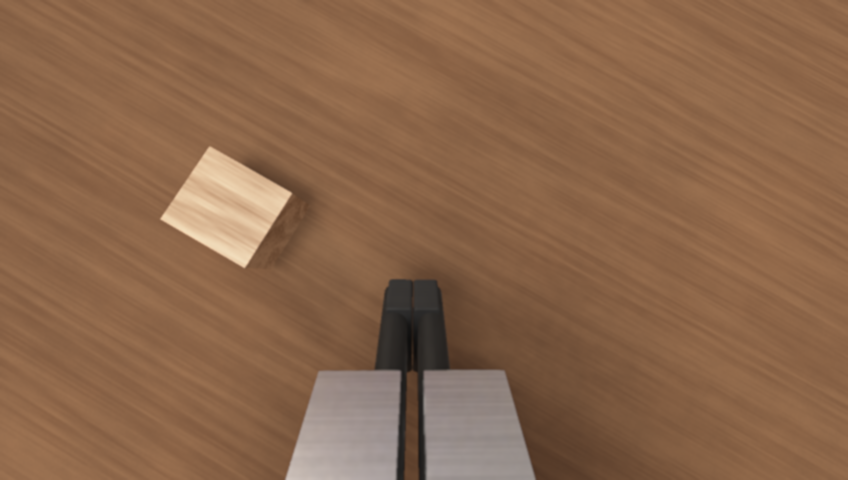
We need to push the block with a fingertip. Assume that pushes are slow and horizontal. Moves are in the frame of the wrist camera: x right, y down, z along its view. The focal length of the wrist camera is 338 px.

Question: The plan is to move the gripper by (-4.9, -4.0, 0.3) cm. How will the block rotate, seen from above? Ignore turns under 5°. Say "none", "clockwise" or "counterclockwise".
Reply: counterclockwise

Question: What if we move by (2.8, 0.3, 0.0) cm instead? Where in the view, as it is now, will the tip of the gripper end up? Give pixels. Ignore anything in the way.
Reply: (493, 320)
